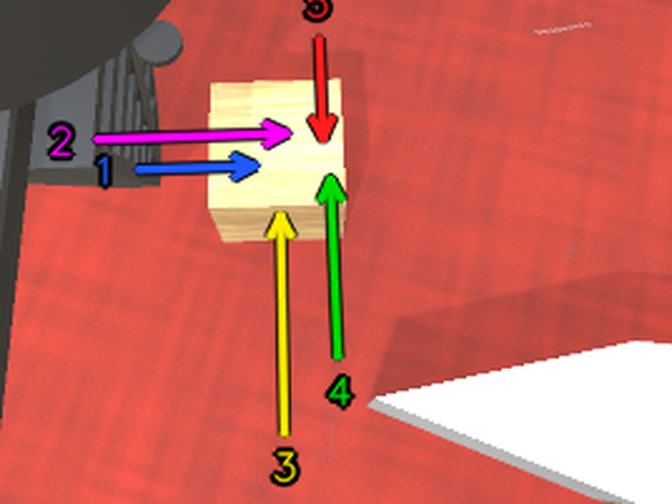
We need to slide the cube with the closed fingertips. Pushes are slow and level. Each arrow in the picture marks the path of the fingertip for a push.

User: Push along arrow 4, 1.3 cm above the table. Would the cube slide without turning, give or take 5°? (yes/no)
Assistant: no
